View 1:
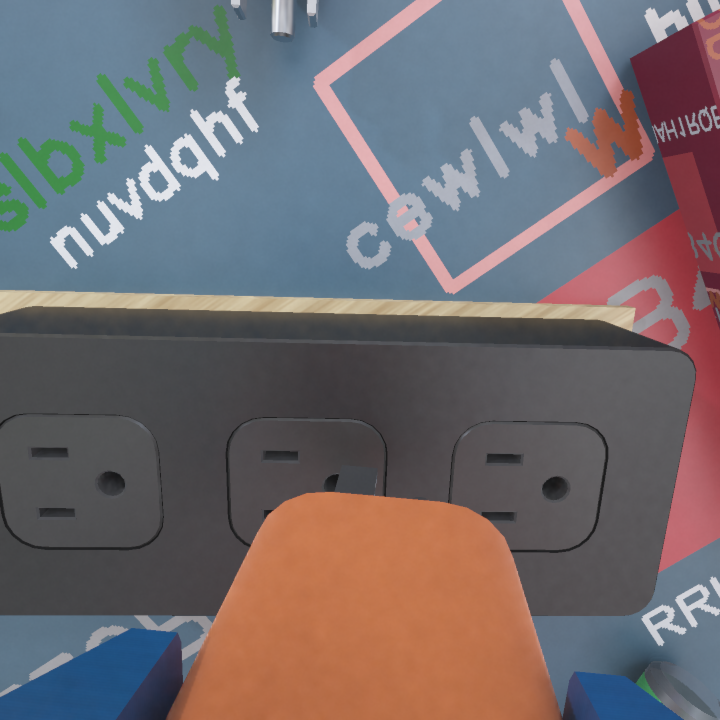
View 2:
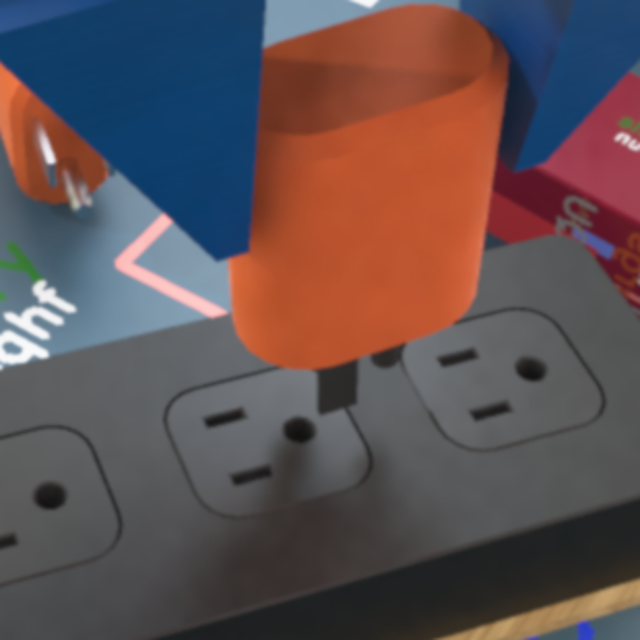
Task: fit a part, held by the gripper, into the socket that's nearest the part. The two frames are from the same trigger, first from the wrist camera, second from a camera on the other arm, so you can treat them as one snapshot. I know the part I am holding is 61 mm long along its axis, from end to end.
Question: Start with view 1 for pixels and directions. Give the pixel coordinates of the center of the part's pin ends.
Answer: [386, 504]
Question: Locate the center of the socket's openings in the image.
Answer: [306, 486]
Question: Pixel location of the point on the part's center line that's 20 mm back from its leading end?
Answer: [380, 576]
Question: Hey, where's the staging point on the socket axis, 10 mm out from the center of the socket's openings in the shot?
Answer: [303, 513]
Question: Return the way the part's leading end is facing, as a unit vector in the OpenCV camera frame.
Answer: [0.09, -0.25, 0.96]
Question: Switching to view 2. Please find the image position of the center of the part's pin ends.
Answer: [351, 370]
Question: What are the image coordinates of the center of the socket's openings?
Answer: [267, 438]
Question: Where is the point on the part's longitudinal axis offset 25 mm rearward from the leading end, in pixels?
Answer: [355, 264]
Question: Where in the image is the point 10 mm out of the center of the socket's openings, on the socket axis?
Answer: [272, 399]
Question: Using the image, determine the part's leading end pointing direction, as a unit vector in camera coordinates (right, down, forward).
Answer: [0.11, 0.52, 0.84]
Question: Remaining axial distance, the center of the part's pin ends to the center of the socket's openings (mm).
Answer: 9.9 mm
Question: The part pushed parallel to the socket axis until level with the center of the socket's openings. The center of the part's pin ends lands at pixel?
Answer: [343, 408]
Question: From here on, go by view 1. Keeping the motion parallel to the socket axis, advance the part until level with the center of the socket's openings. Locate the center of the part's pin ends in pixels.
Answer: [382, 478]
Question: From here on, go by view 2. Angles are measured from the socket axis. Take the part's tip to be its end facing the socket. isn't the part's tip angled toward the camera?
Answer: no
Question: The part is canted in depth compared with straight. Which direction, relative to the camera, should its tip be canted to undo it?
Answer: Toward the camera
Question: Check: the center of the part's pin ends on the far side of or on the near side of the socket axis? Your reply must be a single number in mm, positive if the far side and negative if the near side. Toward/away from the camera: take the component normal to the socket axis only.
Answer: 9.1
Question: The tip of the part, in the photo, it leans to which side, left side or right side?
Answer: right
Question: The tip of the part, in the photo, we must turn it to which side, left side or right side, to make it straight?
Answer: left
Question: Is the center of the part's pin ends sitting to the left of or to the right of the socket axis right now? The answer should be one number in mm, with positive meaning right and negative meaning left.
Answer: 11.8
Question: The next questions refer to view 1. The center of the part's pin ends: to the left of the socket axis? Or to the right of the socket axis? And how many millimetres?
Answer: 14.8 mm right
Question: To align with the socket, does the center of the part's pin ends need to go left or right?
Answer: left
